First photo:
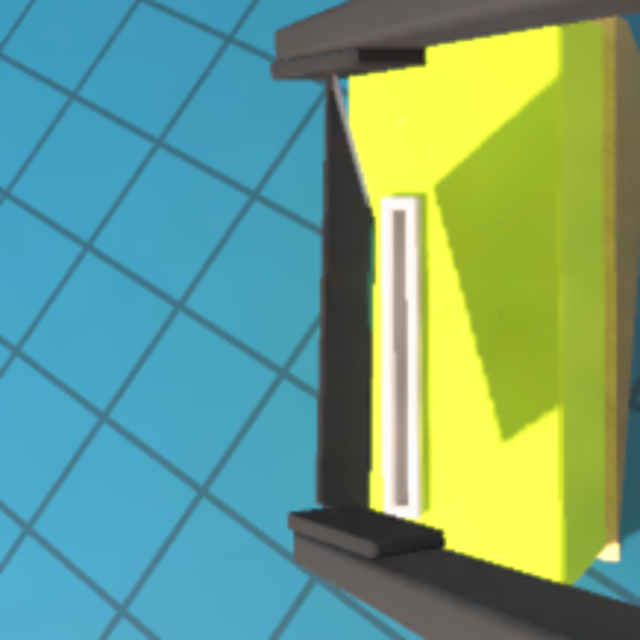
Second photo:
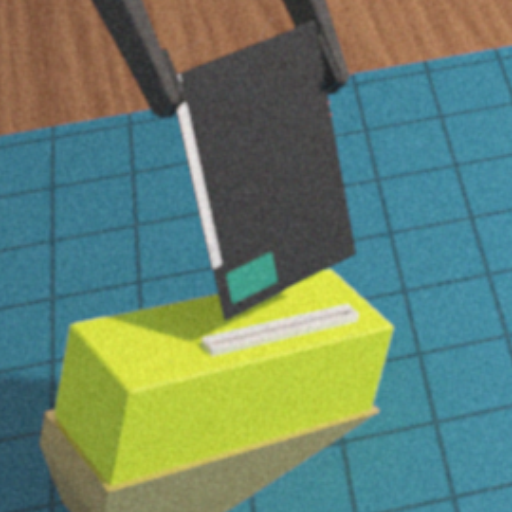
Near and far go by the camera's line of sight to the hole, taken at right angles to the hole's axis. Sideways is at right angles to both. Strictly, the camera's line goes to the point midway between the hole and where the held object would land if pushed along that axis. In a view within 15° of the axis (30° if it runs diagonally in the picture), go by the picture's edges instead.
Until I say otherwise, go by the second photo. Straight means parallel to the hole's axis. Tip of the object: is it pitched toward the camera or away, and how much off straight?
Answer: Toward, 2°

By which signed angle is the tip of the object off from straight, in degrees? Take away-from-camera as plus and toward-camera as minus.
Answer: -2°

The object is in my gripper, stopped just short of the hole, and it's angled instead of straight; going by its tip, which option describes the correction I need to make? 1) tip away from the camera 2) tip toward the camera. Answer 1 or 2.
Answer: 1

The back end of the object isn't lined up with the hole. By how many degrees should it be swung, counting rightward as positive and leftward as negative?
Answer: +22°

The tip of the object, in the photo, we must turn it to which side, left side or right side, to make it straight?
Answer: left

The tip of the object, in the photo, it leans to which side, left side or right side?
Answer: right

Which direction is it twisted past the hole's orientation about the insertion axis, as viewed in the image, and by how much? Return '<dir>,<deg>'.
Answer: counterclockwise,2
